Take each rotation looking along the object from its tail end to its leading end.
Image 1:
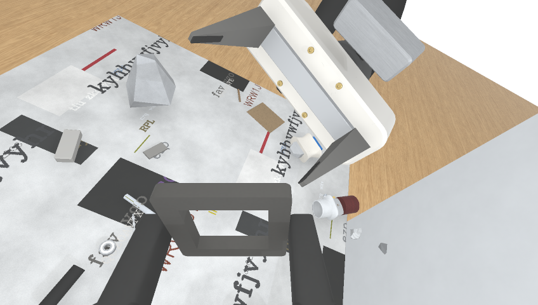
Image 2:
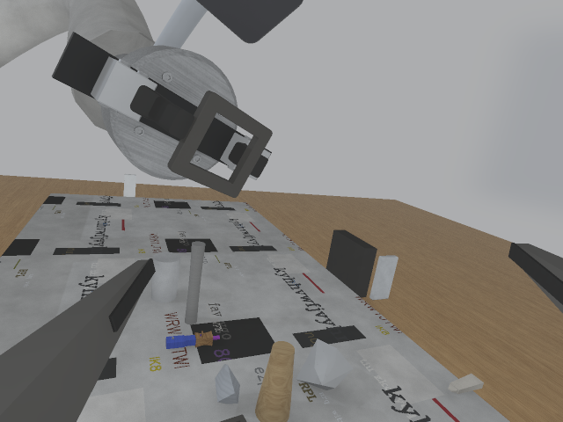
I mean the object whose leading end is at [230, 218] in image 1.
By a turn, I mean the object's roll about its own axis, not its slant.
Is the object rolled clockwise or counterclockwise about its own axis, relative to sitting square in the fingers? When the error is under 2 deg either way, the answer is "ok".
ok
